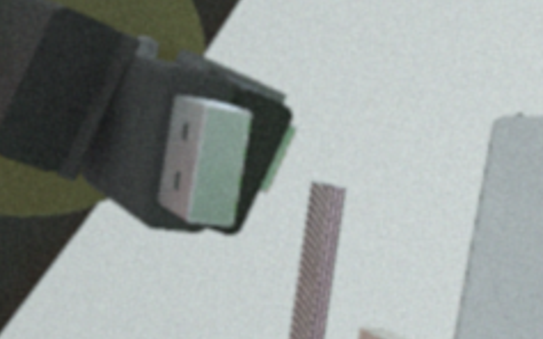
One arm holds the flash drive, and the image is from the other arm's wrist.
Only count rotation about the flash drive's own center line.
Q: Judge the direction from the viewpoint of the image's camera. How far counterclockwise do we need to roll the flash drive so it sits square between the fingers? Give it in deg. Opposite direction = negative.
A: -14.1
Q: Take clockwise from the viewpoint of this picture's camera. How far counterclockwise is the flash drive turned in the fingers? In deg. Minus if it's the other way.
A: +14.1
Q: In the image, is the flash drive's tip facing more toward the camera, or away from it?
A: Toward
